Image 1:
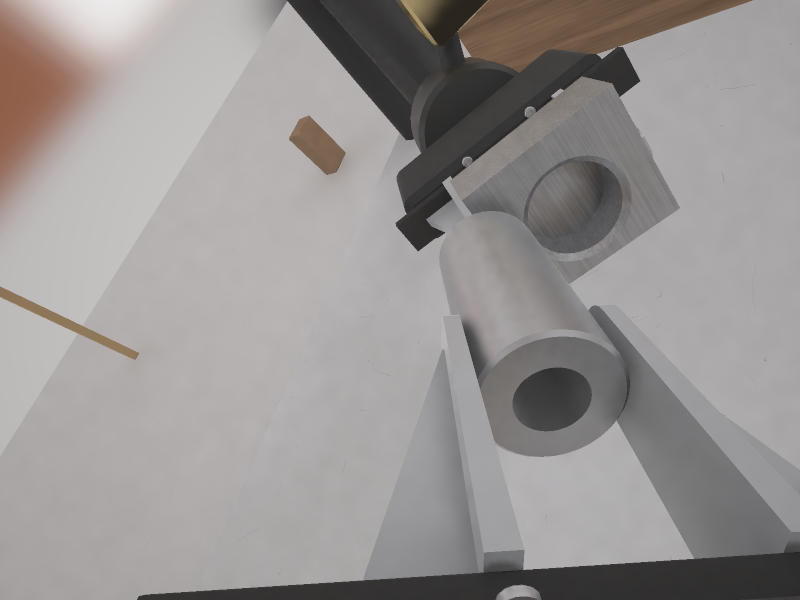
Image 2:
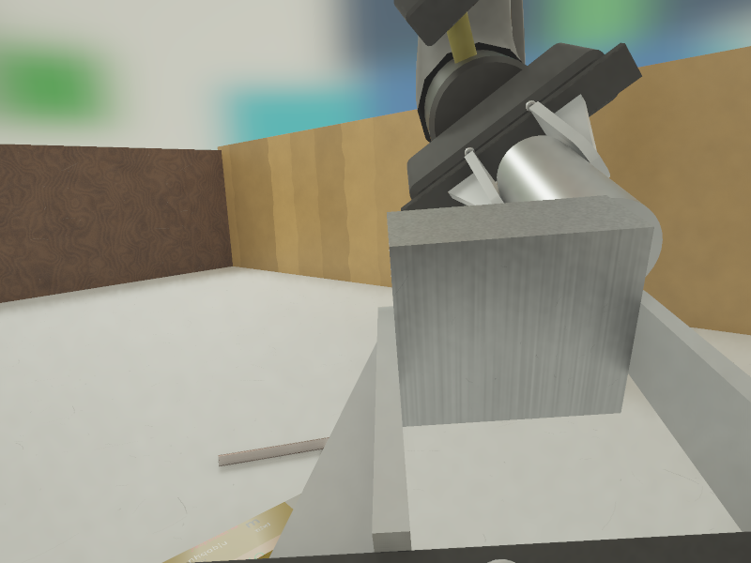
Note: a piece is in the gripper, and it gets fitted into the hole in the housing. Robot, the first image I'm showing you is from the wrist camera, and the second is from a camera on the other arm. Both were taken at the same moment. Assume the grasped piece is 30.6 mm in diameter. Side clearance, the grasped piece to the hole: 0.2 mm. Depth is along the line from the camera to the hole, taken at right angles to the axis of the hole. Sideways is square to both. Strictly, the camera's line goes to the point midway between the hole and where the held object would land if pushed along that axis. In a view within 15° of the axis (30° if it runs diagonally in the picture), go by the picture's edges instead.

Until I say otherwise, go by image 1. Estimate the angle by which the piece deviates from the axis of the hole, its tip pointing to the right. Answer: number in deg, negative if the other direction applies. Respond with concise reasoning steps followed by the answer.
Tip at (487, 257)
50 mm back along its center line: (525, 340)
If it were straight, that would be at (536, 343)
The difference has a component of 12.0 px to the left
At about 4.25 px/mm, that's 12.0 / 4.25 = 2.8 mm
Its back end leans asin(2.8 / 50) = 3° that way, so its tip points to the right
=> 3
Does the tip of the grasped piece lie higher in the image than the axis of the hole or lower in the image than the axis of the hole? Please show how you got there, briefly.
Tip at (487, 257), hole at (577, 211)
Gap along the axis ≈ 6.6 mm
Pushed straight in, it lands at (483, 249)
Its miss has a component of 36.5 px toward the bottom of the picture
Scale that way ≈ 2.96 px/mm
Offset = 36.5 / 2.96 = 12.3 mm
=> Lower
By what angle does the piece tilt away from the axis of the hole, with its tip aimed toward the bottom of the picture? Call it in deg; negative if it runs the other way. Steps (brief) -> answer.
Tip at (487, 257)
50 mm back along its center line: (525, 340)
If it were straight, that would be at (536, 343)
The difference has a component of 2.6 px toward the top of the picture
At about 3.71 px/mm, that's 2.6 / 3.71 = 0.7 mm
Its back end leans asin(0.7 / 50) = 1° that way, so its tip points toward the bottom of the picture
=> 1
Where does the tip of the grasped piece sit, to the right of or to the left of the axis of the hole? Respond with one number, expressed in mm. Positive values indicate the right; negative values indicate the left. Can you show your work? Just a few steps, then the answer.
Tip at (487, 257), hole at (577, 211)
Gap along the axis ≈ 6.6 mm
Pushed straight in, it lands at (483, 249)
Its miss has a component of 90.2 px to the left
Scale that way ≈ 3.04 px/mm
Offset = 90.2 / 3.04 = 29.7 mm
=> -29.7
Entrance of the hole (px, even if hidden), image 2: (492, 300)
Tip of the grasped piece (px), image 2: (603, 251)
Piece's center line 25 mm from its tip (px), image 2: (573, 217)
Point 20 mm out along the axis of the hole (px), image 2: (478, 269)
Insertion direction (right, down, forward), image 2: [0.00, 0.44, -0.90]
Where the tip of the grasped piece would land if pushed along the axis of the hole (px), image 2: (613, 261)
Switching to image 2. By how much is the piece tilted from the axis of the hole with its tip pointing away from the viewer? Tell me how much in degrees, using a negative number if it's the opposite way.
1
